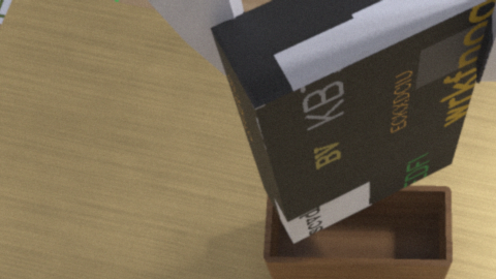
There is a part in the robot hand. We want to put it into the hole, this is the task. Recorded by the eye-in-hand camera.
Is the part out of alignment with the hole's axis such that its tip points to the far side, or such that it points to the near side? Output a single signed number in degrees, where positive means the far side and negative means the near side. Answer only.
+0.8
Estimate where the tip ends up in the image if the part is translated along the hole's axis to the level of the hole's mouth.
[358, 209]
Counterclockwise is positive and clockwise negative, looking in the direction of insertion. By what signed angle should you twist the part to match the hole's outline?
-29.3°
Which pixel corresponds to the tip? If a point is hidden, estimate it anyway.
[358, 177]
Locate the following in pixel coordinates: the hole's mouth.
[358, 223]
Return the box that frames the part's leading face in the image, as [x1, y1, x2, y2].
[267, 116, 447, 240]
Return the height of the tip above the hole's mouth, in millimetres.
27.6 mm
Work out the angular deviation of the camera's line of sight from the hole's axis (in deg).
20.6°
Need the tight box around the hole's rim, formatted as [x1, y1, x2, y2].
[269, 187, 446, 260]
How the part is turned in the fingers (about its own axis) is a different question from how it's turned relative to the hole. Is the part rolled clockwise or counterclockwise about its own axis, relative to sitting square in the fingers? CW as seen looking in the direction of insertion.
counterclockwise
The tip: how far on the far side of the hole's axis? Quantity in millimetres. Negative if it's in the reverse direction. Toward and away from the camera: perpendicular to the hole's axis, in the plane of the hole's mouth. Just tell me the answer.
+5.4
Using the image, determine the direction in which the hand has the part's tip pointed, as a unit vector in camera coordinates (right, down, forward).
[-0.01, 0.27, 0.96]
